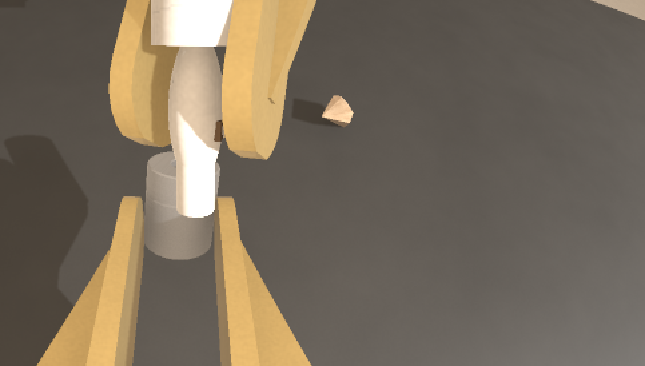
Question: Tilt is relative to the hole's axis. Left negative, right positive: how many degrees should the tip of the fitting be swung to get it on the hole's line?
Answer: -4°
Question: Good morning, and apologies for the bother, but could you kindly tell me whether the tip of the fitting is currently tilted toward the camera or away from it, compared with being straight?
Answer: Toward
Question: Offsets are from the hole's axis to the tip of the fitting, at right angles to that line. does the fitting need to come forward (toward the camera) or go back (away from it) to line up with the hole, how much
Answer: back, 40 mm
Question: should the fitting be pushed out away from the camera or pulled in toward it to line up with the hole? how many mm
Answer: pushed out away from the camera, 40 mm
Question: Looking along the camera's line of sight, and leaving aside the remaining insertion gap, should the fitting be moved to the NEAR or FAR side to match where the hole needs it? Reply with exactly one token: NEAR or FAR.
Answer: FAR
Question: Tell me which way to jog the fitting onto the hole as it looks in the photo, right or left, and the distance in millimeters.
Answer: Left, 3 millimeters
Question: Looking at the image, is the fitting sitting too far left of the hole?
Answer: No
